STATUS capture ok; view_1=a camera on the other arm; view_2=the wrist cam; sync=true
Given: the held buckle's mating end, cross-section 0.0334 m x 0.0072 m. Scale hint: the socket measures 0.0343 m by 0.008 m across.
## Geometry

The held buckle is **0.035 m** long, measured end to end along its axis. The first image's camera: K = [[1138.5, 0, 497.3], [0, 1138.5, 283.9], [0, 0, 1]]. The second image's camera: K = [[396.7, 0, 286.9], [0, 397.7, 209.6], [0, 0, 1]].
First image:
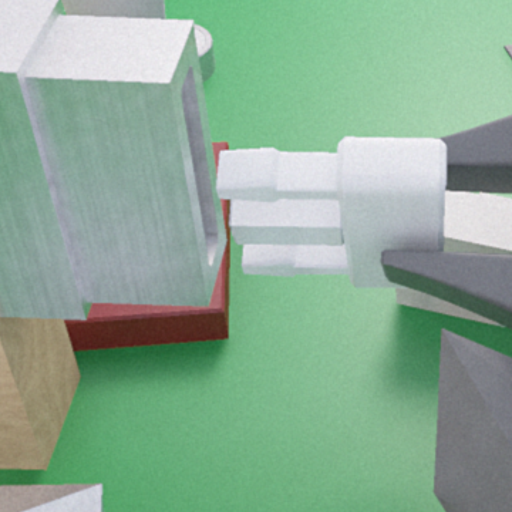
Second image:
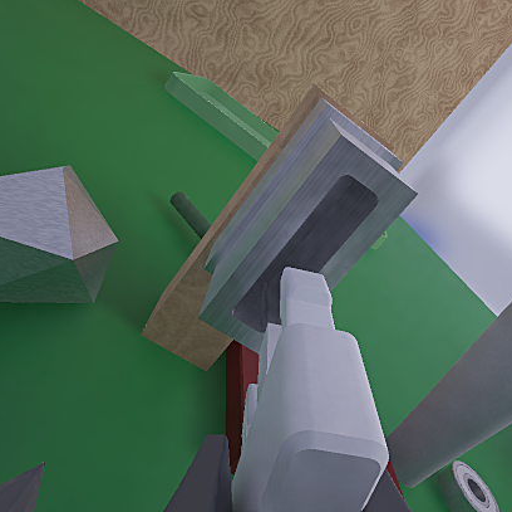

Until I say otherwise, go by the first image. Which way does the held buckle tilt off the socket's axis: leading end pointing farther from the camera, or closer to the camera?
closer

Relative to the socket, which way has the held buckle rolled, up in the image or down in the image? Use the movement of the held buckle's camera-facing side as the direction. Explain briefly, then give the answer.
Across its leading end, its midline runs from (231, 235) to (235, 197)
Matched to the socket, that would run from (230, 230) to (236, 202)
So it's rolled about 21° down in the image
Final answer: down

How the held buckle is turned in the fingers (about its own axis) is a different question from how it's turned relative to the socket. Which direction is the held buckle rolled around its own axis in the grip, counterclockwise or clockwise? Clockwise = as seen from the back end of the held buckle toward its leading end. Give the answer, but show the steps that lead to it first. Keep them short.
Across its leading end, its midline runs from (231, 235) to (235, 197)
Square in the fingers, that would run from (232, 237) to (234, 195)
So it's rolled about 15° clockwise
Final answer: clockwise

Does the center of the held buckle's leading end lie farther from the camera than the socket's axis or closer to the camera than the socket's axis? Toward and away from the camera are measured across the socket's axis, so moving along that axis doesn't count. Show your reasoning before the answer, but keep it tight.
The first image: leading end at (233, 216), socket at (201, 170)
The second image: leading end at (282, 339), socket at (301, 259)
Let g be the gap along the axis, d the offset away from the first image's camera, and s the offset downward in the first image
s ≈ 7.1 mm
In the first image it looks 5.3 mm out along the axis: 0.97 g + 0.23 d = 5.3
In the second image it looks 14.3 mm out along the axis: 0.47 g + 0.87 d + 0.16 s = 14.3
Solving: g = 2.2 mm, d = 14.0 mm
Final answer: farther

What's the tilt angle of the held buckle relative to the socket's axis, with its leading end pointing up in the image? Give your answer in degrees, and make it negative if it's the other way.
-1

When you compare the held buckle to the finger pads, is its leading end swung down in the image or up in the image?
down
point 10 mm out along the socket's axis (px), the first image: (266, 173)
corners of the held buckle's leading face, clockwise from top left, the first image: (220, 149), (247, 239), (244, 274), (216, 189)
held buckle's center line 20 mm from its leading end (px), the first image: (352, 217)
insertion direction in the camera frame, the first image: [-1.00, -0.04, -0.03]
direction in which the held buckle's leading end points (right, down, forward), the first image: [-1.00, -0.01, -0.05]
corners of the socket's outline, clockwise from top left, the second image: (345, 171), (382, 199), (264, 335), (229, 314)
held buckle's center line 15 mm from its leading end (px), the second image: (284, 406)
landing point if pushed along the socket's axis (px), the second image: (282, 331)
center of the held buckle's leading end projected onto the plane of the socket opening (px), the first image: (219, 215)
